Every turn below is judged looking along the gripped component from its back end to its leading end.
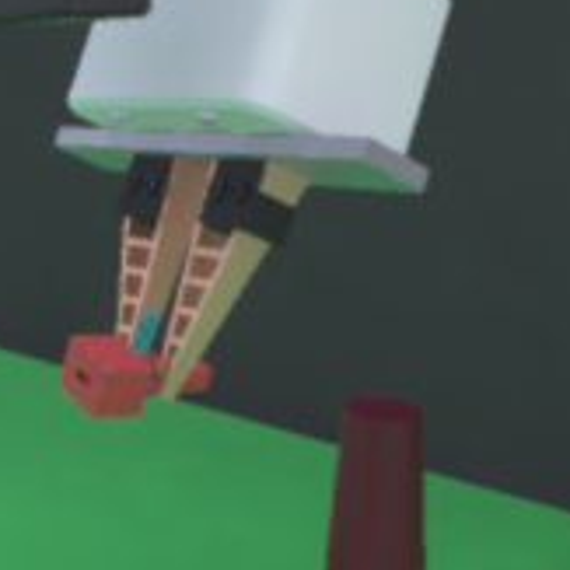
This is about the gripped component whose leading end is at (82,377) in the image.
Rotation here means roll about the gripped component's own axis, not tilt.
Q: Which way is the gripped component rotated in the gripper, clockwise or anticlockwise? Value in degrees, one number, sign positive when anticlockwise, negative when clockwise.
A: 20
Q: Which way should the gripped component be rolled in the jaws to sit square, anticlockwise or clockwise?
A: clockwise
